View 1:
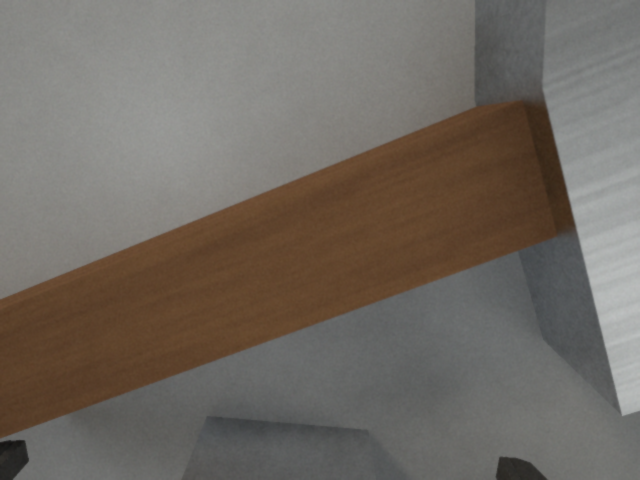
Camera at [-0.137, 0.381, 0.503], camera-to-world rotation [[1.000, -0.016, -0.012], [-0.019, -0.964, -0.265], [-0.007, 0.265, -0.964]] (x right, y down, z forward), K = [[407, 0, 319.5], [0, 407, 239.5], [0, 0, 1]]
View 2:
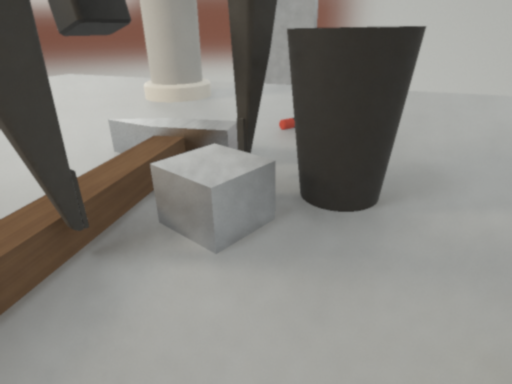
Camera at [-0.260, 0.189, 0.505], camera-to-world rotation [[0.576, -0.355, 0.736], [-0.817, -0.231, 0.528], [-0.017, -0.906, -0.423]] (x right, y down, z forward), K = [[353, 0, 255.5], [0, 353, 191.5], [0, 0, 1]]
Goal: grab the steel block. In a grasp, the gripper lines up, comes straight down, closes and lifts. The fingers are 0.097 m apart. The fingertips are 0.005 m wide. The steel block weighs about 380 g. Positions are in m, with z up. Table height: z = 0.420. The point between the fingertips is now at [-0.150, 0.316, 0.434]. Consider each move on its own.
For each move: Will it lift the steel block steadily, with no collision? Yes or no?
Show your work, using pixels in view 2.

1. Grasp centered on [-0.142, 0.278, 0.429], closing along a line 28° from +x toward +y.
Open fingertips: [229, 269] and [261, 168]
Their height above the table: 0.009 m
Way in: clear.
The fingers overlap it by 0.021 m from their tips.
They meet a corner or a slope.
That's too steep for friction to hold.
Answer: No

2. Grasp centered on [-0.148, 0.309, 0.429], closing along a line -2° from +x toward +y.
Open fingertips: [105, 238] and [251, 167]
Their height above the table: 0.009 m
Way in: clear.
The fingers overlap it by 0.022 m from their tips.
Width at the pads: 0.038 m
Once gripped, the pads press on it head-on.
Weight: about 380 g
Center of mass: [215, 192], 0.016 m horizontally from the middle of where it's gripped
The pads can hold that.
Answer: Yes

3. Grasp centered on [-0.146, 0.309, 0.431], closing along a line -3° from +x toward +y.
Open fingertips: [107, 232] and [254, 164]
Their height above the table: 0.011 m
Way in: clear.
The fingers overlap it by 0.020 m from their tips.
Width at the pads: 0.038 m
Once gripped, the pads press on it about 5° from head-on.
Weight: about 380 g
Center of mass: [215, 192], 0.016 m horizontally from the middle of where it's gripped
The pads can hold that.
Answer: Yes
